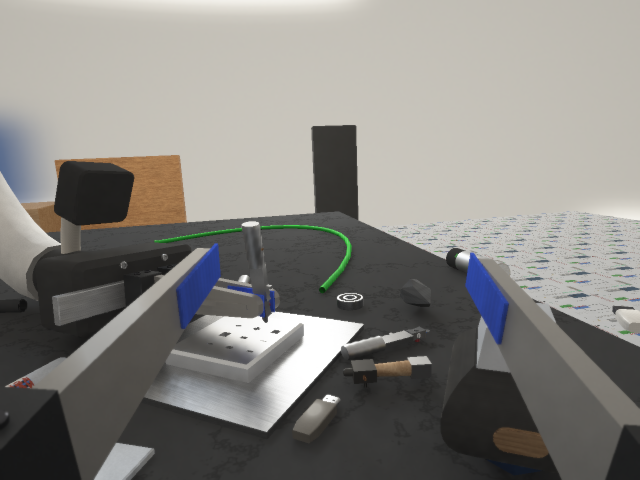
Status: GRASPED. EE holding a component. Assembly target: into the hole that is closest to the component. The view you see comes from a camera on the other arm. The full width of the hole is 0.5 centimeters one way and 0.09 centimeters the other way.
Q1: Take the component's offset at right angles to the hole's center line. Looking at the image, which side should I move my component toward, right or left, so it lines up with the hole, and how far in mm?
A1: Left, 2.2 mm

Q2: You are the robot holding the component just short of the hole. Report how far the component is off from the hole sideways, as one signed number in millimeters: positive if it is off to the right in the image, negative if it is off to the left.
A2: +2.2 mm

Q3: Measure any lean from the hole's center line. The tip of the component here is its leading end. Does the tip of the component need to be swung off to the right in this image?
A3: No.

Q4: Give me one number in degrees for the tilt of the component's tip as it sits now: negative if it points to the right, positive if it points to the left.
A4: -4°

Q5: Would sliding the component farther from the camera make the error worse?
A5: Yes

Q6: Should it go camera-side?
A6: Yes.

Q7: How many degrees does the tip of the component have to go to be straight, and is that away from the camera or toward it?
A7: 9°, toward the camera

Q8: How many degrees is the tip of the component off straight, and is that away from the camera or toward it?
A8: 9°, away from the camera
